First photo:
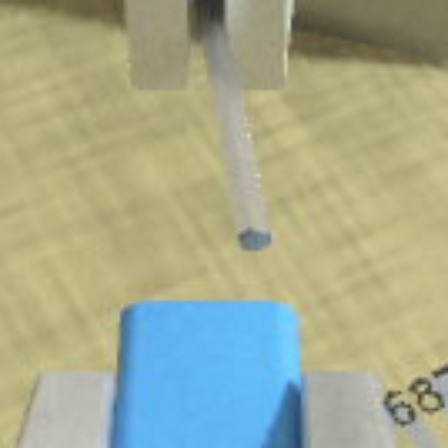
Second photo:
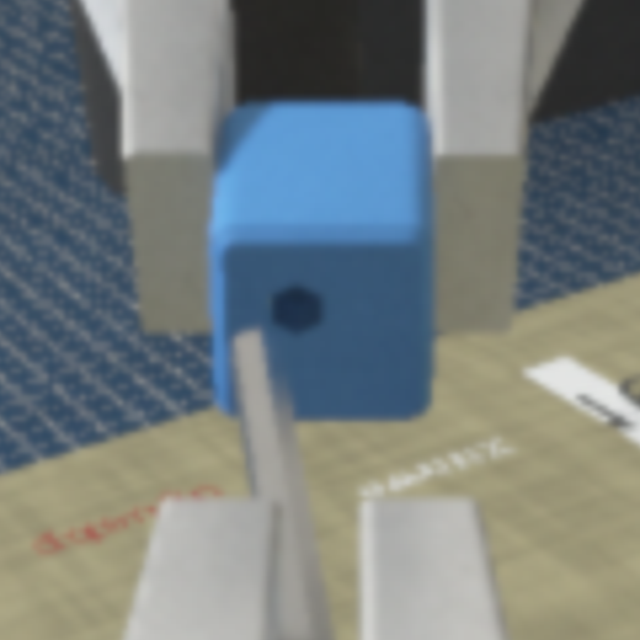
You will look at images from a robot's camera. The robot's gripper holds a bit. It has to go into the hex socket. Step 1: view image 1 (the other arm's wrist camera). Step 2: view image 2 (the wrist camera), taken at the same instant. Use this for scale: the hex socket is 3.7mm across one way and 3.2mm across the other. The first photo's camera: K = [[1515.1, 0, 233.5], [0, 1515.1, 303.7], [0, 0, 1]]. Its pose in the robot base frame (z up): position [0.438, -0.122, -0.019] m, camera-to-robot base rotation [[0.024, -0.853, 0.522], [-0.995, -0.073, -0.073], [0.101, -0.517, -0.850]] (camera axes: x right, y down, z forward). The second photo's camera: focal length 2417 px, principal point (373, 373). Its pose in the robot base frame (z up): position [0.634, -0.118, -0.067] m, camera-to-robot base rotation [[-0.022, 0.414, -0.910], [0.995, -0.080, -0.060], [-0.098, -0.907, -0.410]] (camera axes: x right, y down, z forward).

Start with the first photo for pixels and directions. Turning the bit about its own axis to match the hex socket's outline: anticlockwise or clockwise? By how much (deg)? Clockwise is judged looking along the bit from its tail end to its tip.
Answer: Hard to tell from this view: somewhere between 10 degrees clockwise and 20 degrees anticlockwise. I'd look again from closer, or from another side.

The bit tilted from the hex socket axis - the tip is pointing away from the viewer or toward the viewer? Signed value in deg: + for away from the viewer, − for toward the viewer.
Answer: 0

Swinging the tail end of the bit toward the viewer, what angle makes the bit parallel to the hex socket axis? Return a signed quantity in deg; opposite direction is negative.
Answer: 0

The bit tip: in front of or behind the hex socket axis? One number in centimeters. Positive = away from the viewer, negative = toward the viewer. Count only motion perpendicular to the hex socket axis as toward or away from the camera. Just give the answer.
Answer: -0.27

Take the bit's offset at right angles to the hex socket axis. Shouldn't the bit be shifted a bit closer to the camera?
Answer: No

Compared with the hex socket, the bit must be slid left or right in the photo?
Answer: Left

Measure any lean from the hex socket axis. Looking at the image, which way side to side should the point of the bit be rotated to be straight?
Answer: Left

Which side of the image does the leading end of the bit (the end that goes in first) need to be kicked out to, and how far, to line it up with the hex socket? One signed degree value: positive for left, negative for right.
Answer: 7°
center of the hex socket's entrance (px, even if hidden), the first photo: (228, 340)
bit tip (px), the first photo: (254, 241)
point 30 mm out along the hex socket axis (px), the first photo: (229, 91)
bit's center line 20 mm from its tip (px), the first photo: (224, 83)
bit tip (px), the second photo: (254, 348)
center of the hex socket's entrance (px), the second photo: (296, 309)
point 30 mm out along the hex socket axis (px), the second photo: (282, 628)
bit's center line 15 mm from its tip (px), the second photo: (281, 507)
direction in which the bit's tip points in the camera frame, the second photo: [-0.13, -0.56, 0.82]
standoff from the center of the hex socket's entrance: 0.84 cm
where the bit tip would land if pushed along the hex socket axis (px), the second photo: (260, 272)
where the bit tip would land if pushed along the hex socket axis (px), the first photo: (255, 319)

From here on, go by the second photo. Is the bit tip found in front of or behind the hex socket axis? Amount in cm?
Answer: in front, 0.25 cm
